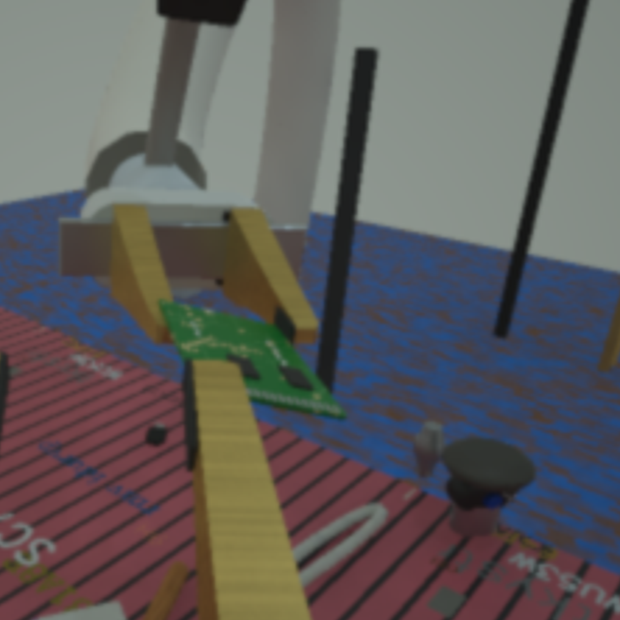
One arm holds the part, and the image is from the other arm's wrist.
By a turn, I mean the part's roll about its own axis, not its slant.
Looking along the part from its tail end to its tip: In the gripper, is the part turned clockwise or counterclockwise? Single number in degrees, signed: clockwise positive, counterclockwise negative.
-12.5

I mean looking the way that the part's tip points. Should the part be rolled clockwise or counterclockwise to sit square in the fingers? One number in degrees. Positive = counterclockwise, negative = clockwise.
-12.5

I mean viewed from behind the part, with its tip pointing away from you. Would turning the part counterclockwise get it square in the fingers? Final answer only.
No

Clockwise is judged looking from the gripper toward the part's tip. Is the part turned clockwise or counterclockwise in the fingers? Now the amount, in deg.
Counterclockwise, 12.5 degrees
